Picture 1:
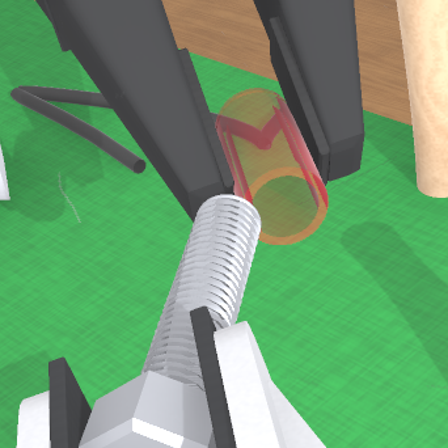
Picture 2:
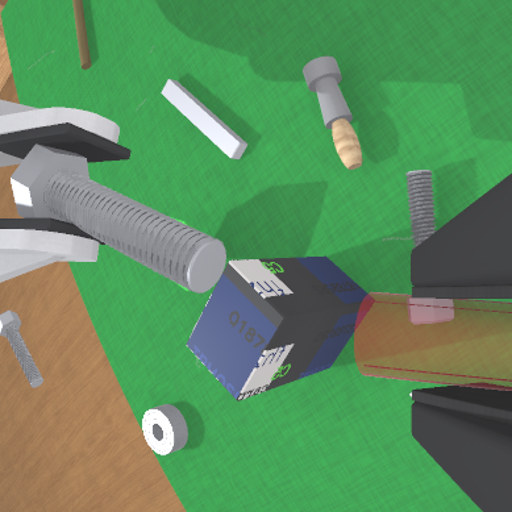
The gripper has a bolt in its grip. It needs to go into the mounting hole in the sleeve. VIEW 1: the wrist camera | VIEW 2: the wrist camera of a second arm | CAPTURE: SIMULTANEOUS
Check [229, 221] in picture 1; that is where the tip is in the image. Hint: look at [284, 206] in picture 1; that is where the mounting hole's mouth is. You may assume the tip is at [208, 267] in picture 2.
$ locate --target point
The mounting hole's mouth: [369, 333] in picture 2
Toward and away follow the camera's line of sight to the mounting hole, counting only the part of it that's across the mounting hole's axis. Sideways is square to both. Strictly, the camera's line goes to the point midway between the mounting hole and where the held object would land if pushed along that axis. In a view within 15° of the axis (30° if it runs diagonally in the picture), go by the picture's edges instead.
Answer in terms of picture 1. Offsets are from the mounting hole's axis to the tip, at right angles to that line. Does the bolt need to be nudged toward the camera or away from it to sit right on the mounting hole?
Away from it
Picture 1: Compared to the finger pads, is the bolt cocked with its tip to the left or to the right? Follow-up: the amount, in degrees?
Right, 18°
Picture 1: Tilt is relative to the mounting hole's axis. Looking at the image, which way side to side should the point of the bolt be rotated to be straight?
Left
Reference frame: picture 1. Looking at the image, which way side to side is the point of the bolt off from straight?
Right
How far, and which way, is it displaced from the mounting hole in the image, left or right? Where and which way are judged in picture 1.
8.9 mm left
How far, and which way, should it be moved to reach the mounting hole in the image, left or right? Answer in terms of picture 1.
8.9 mm right
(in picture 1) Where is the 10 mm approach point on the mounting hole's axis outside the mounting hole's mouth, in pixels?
[295, 234]
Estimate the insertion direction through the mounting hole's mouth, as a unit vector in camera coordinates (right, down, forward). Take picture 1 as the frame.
[-0.01, -0.57, 0.82]
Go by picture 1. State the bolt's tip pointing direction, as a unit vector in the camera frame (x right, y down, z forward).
[0.28, -0.64, 0.71]
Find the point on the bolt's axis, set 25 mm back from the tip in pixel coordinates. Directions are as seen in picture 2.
[118, 221]
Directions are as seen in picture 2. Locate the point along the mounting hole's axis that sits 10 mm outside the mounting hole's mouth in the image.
[318, 328]
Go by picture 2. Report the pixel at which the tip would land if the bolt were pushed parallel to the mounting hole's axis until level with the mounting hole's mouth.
[341, 275]
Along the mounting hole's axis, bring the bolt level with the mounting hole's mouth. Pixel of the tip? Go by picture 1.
[208, 150]
